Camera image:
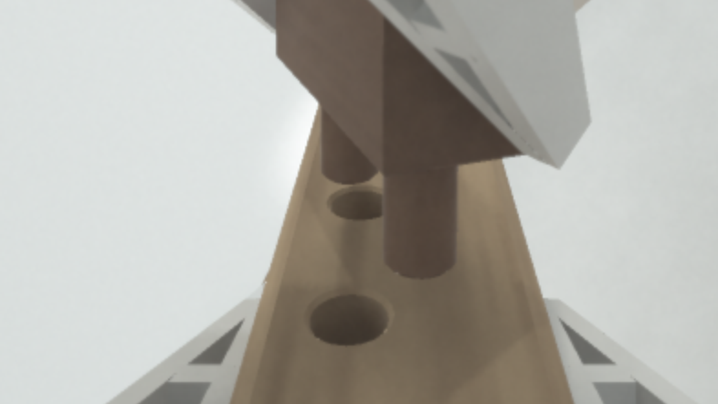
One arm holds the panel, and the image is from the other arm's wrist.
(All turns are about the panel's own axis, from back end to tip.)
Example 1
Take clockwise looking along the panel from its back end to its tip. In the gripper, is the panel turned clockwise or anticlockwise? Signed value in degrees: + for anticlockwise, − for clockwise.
-16
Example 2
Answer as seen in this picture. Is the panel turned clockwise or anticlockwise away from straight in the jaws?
Clockwise
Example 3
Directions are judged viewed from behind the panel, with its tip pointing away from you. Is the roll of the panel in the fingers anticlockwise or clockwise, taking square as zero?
Clockwise
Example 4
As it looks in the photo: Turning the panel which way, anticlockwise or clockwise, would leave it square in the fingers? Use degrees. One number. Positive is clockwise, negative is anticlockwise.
-16
